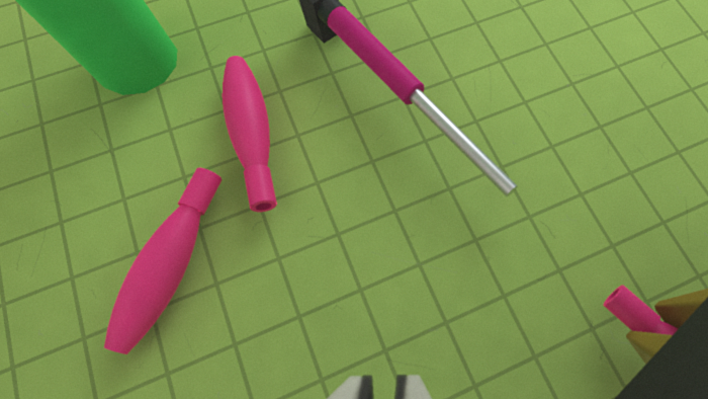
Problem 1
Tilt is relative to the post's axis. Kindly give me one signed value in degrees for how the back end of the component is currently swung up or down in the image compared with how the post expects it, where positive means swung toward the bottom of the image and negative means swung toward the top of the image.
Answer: -4°

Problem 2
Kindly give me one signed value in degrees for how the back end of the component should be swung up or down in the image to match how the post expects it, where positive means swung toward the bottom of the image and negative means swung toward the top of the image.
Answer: +4°

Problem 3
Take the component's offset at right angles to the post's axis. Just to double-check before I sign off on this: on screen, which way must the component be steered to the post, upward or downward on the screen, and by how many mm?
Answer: Upward, 0.8 mm

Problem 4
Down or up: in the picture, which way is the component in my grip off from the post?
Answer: down
